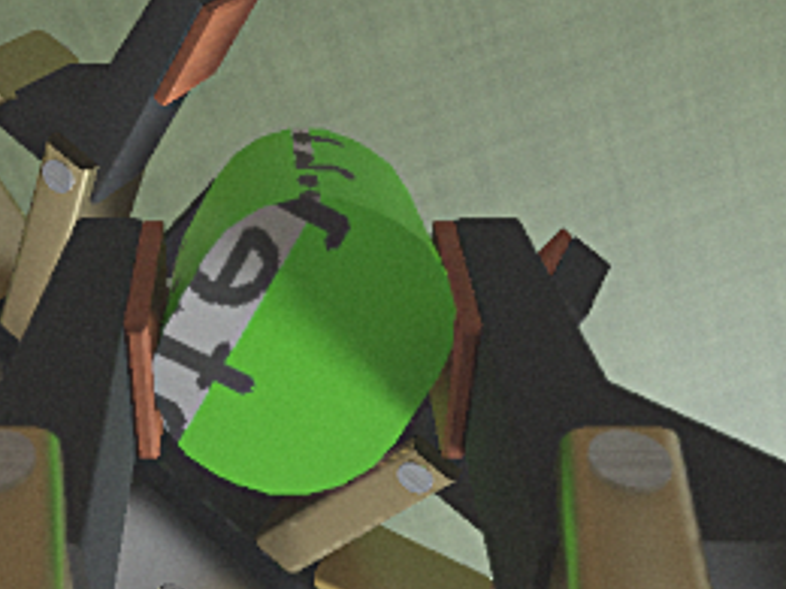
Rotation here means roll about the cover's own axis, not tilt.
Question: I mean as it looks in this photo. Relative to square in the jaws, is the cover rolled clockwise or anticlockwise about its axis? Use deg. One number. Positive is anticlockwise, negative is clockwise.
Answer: -29
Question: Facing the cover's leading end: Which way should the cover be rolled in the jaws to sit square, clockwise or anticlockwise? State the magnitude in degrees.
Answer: 29 degrees clockwise
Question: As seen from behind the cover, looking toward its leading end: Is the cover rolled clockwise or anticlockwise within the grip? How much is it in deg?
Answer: 29 degrees clockwise
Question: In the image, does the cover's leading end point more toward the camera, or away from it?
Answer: away
